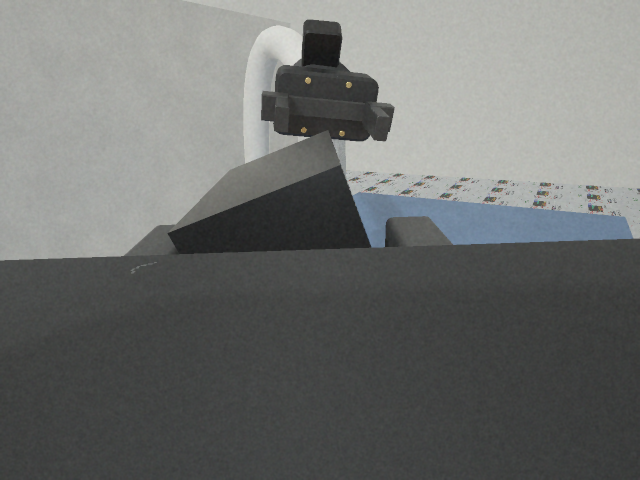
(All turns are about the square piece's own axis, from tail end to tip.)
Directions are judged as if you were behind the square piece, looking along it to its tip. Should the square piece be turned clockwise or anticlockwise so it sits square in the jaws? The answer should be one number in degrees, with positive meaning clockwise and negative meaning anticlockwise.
+20

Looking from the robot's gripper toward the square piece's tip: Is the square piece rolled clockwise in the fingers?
no

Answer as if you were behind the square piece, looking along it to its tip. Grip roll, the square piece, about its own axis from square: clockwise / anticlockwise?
anticlockwise

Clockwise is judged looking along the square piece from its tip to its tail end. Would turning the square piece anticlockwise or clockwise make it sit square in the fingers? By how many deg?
anticlockwise, 20 degrees
